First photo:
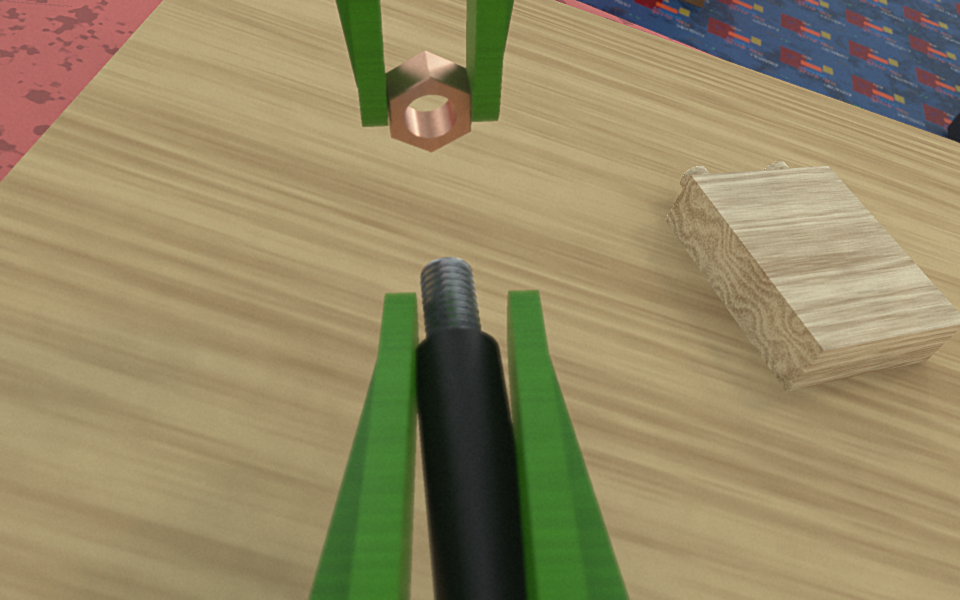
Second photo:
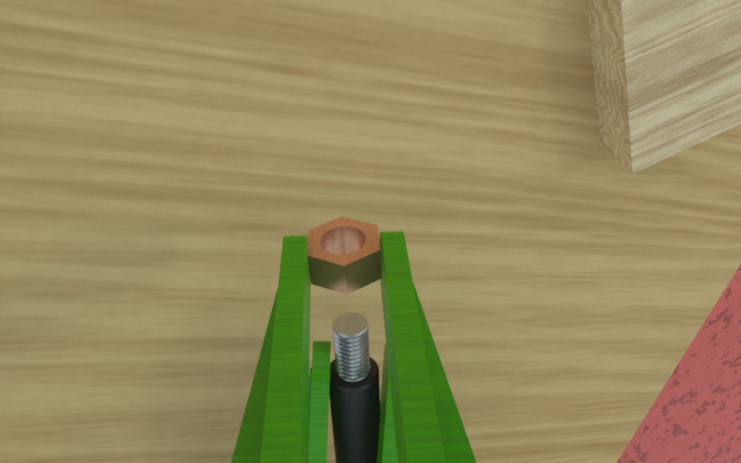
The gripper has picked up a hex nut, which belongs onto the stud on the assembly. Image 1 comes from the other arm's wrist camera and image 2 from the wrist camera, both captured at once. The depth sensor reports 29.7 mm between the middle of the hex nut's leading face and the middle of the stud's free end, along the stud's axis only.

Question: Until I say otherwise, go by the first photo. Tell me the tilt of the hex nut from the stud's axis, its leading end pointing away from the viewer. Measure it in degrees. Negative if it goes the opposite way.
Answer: 0.2
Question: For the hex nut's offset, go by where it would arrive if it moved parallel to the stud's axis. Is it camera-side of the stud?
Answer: Yes.
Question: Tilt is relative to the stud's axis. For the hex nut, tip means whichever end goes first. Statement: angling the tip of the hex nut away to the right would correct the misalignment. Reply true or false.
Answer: false
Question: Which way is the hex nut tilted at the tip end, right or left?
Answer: Right
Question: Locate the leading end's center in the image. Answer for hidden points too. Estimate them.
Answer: (430, 116)
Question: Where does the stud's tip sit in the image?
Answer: (446, 274)
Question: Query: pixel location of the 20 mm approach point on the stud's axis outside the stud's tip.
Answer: (436, 199)
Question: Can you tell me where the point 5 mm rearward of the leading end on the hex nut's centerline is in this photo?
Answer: (428, 101)
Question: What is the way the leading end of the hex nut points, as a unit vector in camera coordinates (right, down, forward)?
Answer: [0.15, 0.76, -0.64]
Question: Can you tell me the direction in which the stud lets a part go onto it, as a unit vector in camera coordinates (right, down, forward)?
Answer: [0.12, 0.76, -0.64]
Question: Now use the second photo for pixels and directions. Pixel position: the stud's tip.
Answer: (350, 323)
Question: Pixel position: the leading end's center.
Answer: (346, 269)
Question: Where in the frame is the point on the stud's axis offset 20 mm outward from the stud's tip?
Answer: (346, 266)
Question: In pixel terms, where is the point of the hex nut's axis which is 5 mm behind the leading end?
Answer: (344, 252)
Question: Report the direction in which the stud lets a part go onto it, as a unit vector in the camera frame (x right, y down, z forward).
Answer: [0.03, 0.80, 0.59]
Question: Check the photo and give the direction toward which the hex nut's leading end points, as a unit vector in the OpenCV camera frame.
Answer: [0.06, 0.80, 0.60]
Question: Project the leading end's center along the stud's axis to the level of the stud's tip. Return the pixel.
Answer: (351, 358)
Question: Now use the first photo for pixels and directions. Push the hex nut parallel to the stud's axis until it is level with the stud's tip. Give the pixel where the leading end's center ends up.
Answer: (445, 223)
